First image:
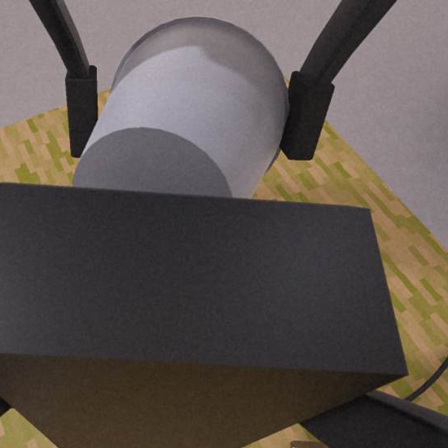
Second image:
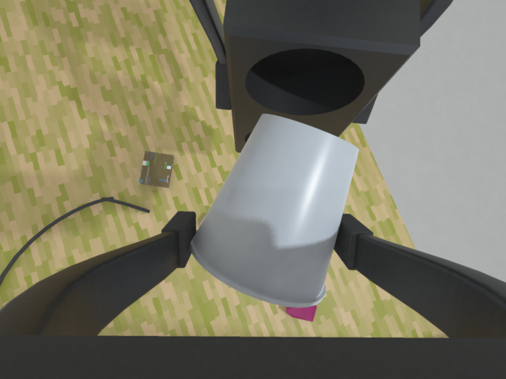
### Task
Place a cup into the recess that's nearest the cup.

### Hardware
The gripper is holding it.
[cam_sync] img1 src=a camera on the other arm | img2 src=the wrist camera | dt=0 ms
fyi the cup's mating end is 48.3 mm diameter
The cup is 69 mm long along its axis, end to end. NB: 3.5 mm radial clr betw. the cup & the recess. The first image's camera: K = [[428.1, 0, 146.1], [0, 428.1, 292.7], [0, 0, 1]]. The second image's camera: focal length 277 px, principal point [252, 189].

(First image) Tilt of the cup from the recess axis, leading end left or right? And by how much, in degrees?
Left, 13 degrees

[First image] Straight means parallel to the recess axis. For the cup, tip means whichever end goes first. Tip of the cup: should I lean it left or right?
Right.

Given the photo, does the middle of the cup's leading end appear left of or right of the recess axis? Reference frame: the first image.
Left

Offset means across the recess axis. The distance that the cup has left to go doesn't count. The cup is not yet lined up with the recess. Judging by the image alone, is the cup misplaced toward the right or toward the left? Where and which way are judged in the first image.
Toward the left

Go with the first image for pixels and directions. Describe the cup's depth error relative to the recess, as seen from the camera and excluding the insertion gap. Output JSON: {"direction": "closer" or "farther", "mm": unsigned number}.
{"direction": "farther", "mm": 3}

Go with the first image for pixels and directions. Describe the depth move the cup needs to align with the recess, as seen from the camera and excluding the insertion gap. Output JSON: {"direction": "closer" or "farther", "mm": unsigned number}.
{"direction": "closer", "mm": 3}

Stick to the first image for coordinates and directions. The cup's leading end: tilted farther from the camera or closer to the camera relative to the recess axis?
Closer

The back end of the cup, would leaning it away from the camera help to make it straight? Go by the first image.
No

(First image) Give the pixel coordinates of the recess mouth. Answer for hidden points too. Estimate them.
[168, 267]

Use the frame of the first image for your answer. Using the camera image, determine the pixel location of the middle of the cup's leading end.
[150, 210]

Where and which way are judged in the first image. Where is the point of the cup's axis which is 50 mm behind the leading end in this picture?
[185, 139]

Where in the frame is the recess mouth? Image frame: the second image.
[302, 88]

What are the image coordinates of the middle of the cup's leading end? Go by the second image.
[308, 133]

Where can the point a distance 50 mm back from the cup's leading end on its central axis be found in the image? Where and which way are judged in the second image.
[270, 227]

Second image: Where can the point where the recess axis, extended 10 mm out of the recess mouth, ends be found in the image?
[301, 107]

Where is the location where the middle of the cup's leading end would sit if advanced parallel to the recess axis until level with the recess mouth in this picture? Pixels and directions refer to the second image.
[311, 93]

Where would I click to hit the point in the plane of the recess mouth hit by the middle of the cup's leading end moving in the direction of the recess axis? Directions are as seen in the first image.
[147, 272]
